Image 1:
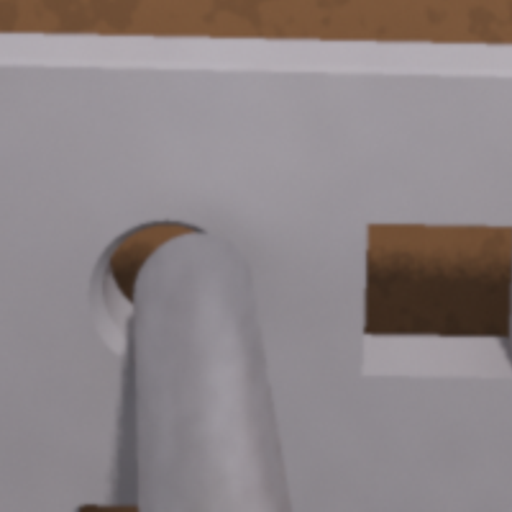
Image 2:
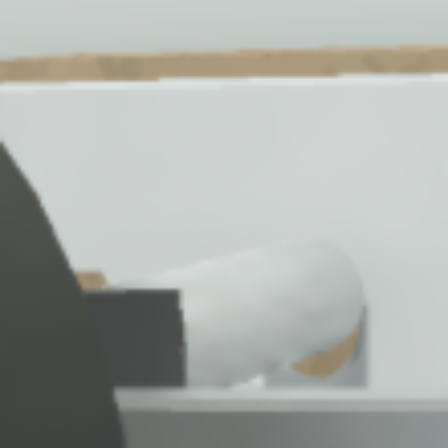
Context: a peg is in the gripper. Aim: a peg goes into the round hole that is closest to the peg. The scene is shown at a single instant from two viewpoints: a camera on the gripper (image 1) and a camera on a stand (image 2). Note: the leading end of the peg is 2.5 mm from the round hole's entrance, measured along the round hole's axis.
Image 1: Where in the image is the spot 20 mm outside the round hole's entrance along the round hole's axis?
(126, 505)
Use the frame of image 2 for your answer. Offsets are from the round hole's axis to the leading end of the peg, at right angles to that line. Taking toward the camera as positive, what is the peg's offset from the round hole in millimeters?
2.9 mm
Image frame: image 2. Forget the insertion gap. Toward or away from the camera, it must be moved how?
Away from the camera
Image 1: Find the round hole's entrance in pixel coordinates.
(165, 295)
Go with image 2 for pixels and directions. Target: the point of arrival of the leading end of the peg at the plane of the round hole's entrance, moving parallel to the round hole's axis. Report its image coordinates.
(320, 292)
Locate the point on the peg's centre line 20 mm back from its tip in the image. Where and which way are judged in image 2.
(231, 319)
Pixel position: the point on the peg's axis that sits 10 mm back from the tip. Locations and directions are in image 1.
(202, 383)
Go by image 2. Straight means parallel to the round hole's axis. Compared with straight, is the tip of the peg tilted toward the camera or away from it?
The tip is tilted 10° away from the camera.
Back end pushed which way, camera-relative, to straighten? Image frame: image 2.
Away from the camera.
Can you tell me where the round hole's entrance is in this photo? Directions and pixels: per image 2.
(293, 319)
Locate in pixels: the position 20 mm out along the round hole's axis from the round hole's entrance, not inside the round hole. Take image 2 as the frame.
(176, 349)
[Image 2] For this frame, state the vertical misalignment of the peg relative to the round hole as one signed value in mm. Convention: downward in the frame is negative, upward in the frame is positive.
+1.6 mm
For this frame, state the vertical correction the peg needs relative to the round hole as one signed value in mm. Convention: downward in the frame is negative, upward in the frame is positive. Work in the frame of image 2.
-1.6 mm
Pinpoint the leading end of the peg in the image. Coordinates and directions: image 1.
(193, 290)
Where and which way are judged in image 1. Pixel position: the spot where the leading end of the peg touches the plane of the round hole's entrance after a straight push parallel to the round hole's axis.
(196, 270)
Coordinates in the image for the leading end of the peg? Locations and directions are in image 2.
(306, 295)
